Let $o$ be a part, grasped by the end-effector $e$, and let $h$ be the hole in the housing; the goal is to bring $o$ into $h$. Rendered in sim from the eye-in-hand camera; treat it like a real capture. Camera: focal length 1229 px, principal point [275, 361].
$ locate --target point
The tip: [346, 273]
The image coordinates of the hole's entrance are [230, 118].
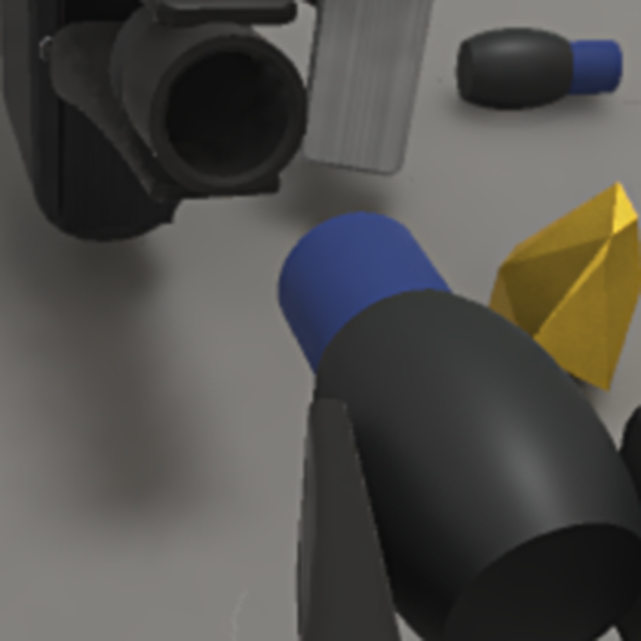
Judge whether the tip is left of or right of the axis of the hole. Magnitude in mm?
0.7 mm right

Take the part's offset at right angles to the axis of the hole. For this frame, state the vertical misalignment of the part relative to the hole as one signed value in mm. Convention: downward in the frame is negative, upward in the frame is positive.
-4.5 mm

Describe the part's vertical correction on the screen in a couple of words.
Move it up

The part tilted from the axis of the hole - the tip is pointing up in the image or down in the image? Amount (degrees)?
11 deg up
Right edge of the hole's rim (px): [291, 112]
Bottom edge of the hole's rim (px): [231, 179]
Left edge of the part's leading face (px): [278, 282]
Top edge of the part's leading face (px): [353, 212]
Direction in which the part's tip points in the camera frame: [-0.30, -0.61, 0.73]
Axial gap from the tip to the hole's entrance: 38.3 mm
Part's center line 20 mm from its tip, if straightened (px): [430, 366]
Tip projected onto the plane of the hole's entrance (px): [236, 152]
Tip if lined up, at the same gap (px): [340, 232]
